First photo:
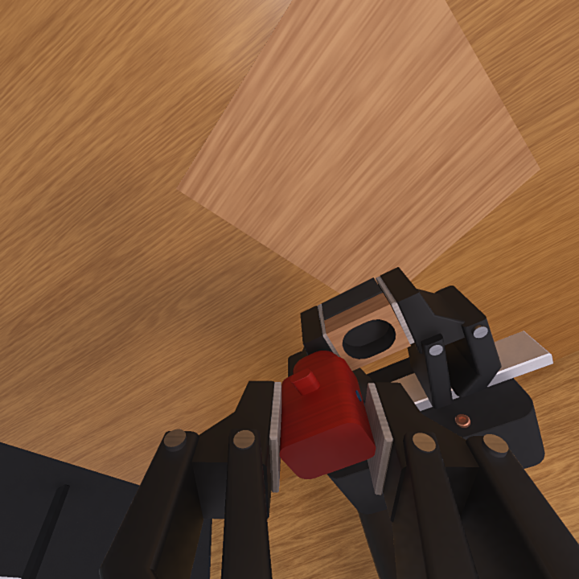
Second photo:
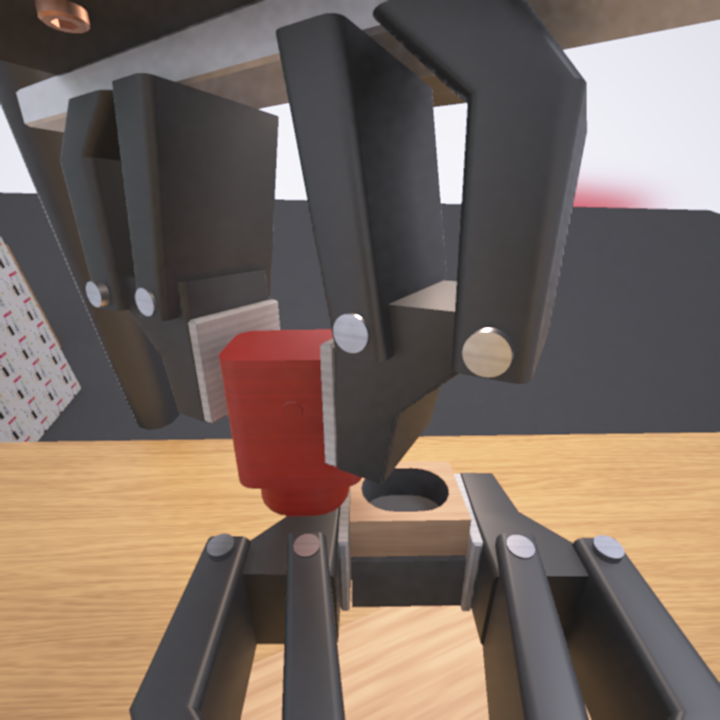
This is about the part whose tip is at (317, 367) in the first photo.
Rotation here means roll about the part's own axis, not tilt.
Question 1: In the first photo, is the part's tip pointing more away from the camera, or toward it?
Away

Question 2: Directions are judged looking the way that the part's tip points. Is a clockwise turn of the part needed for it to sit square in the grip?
Yes

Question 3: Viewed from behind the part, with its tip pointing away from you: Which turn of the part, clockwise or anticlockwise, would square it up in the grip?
Clockwise

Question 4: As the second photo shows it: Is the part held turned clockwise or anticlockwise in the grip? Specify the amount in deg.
Anticlockwise, 30 degrees

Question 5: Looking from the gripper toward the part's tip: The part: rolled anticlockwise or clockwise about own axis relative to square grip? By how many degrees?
Anticlockwise, 30 degrees
